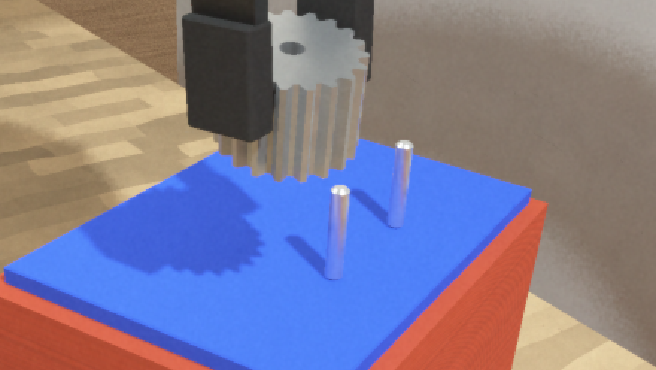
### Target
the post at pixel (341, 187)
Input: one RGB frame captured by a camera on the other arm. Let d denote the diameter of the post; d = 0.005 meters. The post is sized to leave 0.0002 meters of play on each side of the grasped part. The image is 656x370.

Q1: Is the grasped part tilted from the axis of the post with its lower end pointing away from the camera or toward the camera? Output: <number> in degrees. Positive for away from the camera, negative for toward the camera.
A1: 11
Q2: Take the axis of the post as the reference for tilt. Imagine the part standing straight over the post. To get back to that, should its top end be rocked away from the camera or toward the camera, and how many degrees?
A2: Away from the camera, 11 degrees.
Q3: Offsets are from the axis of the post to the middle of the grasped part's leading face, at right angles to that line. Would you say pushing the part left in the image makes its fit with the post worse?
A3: Yes
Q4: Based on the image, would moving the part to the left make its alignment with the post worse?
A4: Yes
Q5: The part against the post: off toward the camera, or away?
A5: toward the camera
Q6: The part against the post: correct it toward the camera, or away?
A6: away
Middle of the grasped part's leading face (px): [286, 138]
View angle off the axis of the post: 65°
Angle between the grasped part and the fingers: 13°
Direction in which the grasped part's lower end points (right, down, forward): [-0.10, 0.69, 0.72]
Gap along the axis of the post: 20.8 mm
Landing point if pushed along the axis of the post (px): [282, 222]
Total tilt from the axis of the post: 11°
